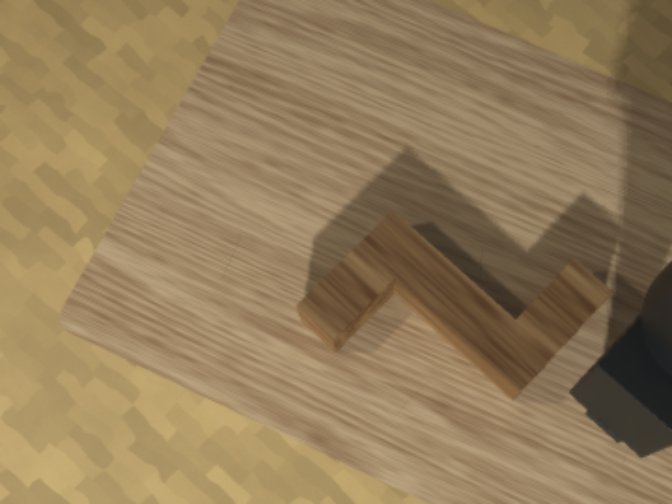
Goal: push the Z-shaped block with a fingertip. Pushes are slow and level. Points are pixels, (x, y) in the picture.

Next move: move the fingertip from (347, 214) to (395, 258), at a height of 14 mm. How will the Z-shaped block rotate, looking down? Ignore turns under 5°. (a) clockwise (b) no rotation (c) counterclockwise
b
